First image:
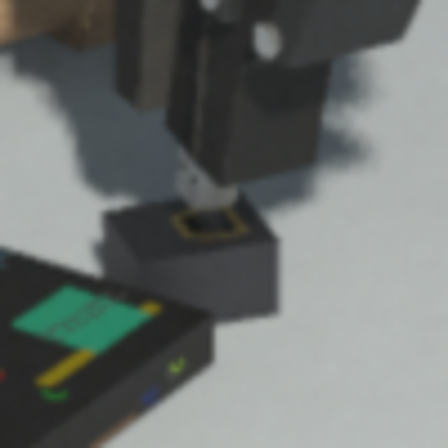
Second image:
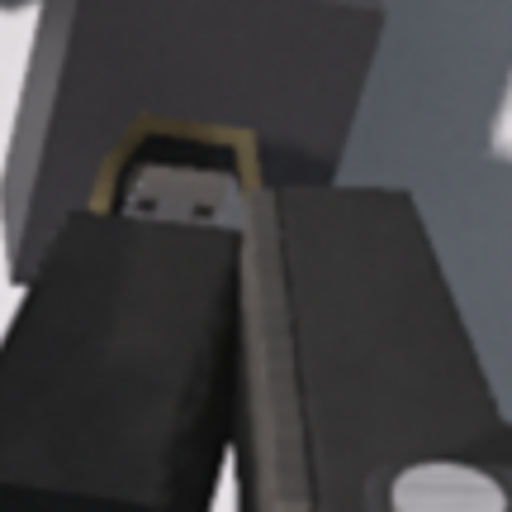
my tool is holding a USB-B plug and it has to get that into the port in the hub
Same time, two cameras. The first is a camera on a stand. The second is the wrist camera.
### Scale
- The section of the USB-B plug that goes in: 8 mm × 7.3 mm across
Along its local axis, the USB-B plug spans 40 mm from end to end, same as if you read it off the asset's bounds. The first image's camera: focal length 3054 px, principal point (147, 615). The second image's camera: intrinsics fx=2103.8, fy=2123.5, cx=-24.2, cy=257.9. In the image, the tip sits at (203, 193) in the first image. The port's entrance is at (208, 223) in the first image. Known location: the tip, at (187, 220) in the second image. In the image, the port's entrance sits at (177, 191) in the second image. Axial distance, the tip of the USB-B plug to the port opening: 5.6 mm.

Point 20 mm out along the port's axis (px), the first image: (207, 109)
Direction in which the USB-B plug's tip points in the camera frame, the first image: [-0.12, 0.63, 0.76]
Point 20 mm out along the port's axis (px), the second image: (222, 352)
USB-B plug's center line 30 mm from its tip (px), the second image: (90, 476)
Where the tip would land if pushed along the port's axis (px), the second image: (176, 179)
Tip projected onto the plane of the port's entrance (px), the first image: (203, 224)

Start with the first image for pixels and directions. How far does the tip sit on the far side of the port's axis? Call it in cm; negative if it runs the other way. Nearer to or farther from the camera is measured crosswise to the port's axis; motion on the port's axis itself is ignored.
-0.06

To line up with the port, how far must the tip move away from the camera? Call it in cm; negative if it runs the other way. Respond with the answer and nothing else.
+0.06

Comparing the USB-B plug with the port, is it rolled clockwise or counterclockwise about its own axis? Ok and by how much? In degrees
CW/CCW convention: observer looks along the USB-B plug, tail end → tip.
Counterclockwise, 12°

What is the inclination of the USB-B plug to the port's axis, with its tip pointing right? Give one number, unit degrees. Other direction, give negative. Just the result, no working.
-8

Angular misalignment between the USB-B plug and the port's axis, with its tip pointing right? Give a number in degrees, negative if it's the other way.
-8

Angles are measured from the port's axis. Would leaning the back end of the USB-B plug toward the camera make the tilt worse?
Yes

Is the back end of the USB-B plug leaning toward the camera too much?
Yes

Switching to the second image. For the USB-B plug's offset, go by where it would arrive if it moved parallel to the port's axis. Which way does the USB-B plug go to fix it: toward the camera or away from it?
Away from the camera, 0.9 mm.
